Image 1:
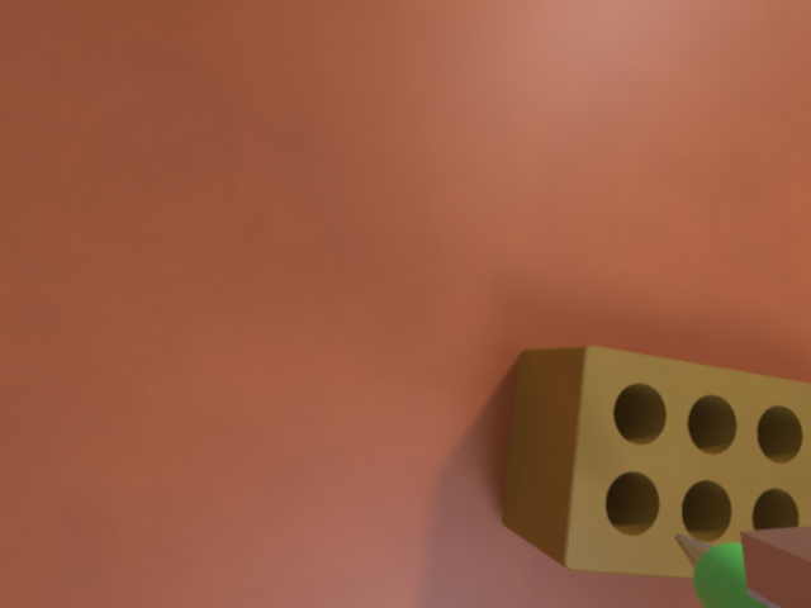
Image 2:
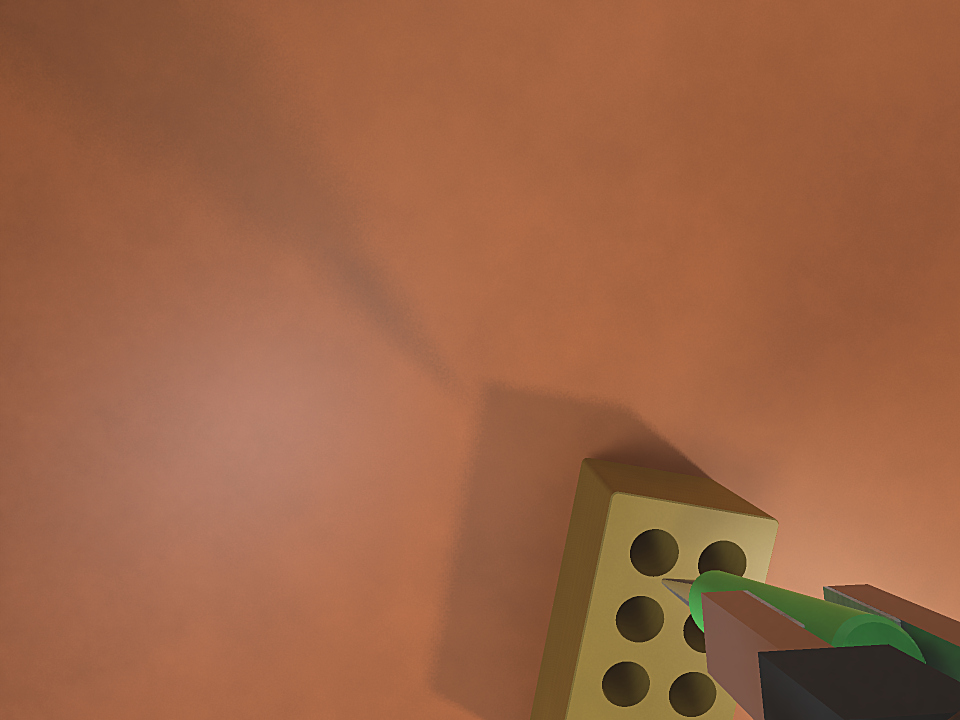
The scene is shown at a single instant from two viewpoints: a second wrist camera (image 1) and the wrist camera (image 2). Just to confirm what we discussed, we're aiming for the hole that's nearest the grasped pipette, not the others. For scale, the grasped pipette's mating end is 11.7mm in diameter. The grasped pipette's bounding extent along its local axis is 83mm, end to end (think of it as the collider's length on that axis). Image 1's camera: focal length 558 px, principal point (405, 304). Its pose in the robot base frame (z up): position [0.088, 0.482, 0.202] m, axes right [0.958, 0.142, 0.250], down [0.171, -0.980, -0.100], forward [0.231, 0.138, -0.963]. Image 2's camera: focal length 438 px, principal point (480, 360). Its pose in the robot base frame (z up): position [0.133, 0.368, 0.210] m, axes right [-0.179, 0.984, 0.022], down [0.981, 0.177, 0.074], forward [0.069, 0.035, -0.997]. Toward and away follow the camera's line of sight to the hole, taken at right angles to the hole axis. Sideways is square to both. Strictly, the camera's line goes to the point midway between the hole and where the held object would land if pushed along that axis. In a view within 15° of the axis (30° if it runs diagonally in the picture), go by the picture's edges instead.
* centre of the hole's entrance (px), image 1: (632, 503)
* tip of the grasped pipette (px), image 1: (679, 538)
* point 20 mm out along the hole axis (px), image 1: (679, 521)
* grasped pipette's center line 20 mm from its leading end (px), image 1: (709, 562)
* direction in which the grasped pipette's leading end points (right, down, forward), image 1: [0.12, 0.12, 0.99]
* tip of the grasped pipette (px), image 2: (664, 582)
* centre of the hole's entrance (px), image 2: (654, 552)
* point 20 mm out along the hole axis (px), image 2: (678, 582)
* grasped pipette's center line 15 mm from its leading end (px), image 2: (685, 590)
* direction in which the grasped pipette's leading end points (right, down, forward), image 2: [-0.05, 0.30, 0.95]
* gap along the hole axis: 19.6 mm
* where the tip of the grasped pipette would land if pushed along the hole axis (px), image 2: (642, 553)
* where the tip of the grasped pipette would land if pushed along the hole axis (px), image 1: (633, 518)
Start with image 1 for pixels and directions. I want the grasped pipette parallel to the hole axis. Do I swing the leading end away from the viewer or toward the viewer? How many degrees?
20.4° toward
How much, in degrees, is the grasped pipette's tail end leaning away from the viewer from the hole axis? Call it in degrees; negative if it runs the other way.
-20.4
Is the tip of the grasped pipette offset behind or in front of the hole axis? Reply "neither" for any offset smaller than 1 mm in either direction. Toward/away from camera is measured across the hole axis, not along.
behind
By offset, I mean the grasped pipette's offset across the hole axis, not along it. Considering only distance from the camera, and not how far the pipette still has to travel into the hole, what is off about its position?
It is too far from the camera
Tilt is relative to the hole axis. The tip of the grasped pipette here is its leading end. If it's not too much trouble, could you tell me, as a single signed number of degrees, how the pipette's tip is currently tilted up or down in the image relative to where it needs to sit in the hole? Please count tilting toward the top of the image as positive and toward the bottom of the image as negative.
+7.3°
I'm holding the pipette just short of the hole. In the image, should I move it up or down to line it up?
up
